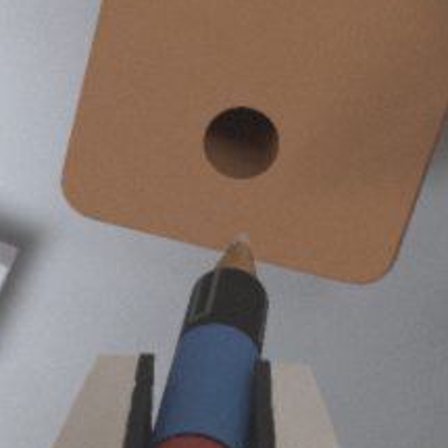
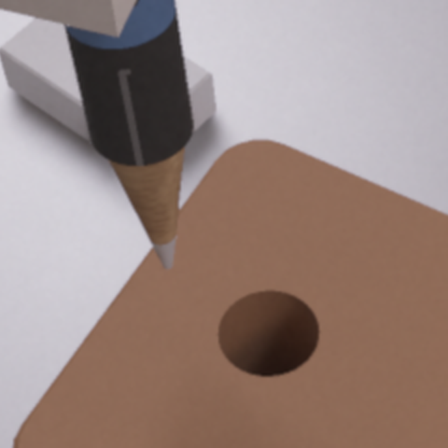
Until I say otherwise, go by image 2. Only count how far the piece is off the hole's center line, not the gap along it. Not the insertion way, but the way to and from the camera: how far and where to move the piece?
5.2 mm closer to the camera
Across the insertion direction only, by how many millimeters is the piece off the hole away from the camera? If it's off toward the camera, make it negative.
+5.2 mm
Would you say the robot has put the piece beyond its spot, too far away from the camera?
Yes
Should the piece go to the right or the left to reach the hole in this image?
The right
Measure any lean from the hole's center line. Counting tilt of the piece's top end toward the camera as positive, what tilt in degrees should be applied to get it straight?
6°
